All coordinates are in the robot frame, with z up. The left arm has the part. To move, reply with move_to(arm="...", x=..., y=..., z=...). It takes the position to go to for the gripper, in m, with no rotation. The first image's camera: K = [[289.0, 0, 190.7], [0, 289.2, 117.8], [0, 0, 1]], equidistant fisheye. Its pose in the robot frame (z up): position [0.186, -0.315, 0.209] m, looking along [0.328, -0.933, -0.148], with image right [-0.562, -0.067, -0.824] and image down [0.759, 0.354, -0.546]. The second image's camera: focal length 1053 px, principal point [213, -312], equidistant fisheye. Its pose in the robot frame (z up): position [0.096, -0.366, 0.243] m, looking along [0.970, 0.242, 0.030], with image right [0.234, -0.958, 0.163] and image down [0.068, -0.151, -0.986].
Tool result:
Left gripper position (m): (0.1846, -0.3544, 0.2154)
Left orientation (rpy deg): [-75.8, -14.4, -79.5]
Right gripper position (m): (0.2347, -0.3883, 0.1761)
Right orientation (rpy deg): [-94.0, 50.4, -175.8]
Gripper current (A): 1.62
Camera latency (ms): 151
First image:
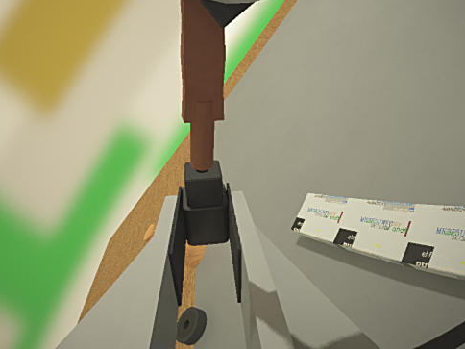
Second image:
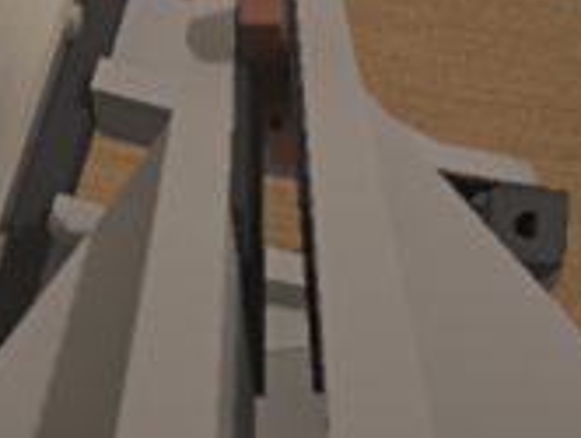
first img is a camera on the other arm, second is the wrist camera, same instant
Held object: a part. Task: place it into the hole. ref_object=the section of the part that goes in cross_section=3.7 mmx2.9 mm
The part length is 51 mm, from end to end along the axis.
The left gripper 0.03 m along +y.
move_to(arm="left", x=0.1846, y=-0.3244, z=0.2154)
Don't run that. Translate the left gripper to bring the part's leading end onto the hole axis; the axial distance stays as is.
move_to(arm="left", x=0.1860, y=-0.3850, z=0.2171)
